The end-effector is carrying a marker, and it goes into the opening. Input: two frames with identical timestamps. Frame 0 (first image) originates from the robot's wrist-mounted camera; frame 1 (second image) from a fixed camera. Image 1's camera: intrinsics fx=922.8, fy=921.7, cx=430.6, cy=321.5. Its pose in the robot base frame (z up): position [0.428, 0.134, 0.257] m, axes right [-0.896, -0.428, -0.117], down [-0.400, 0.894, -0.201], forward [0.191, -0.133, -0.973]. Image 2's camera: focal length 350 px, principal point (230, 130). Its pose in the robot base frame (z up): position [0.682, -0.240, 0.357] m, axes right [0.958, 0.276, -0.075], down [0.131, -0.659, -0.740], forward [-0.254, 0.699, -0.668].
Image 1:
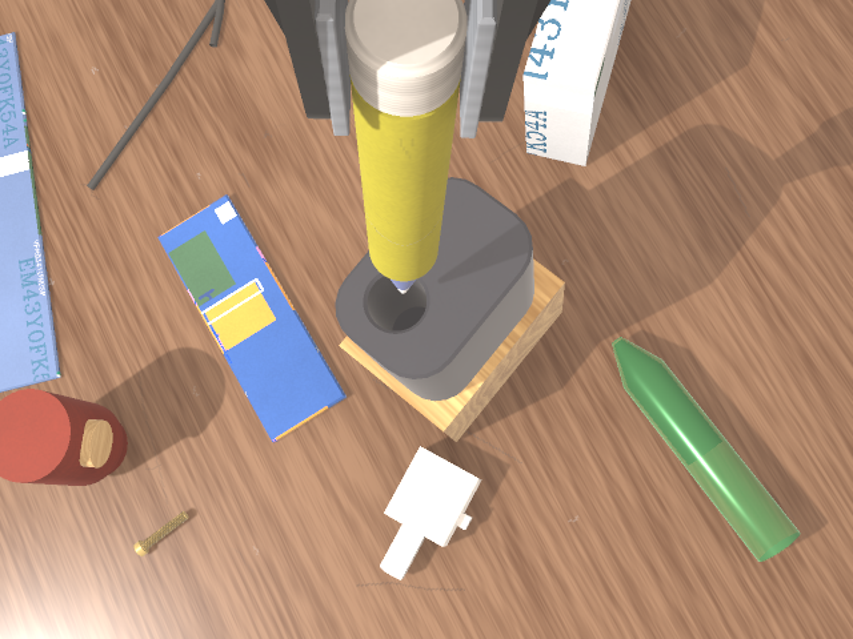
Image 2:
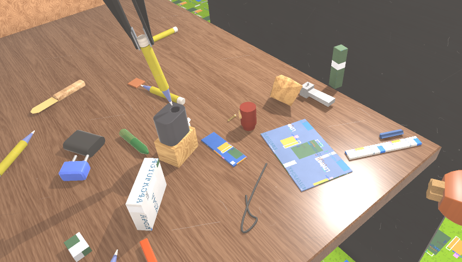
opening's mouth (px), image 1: (396, 300)
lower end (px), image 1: (403, 290)
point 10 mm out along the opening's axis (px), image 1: (389, 290)
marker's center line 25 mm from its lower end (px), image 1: (403, 256)
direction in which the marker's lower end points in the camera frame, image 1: [-0.03, 0.23, 0.97]
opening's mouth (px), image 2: (175, 109)
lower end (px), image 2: (172, 105)
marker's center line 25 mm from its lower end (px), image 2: (165, 91)
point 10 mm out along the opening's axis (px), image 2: (173, 103)
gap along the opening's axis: 8 mm
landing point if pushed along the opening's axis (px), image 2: (173, 109)
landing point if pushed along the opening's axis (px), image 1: (408, 298)
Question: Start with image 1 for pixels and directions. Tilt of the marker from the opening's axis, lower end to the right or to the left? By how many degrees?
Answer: left, 8.6 degrees
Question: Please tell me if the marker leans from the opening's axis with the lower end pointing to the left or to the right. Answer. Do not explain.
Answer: left
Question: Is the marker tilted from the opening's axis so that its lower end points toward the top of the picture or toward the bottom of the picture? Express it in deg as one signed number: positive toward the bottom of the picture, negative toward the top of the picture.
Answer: 1.5
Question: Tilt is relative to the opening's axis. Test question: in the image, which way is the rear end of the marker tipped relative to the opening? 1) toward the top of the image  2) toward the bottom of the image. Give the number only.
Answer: 1
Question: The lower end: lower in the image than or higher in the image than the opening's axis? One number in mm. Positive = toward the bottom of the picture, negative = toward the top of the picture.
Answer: 0
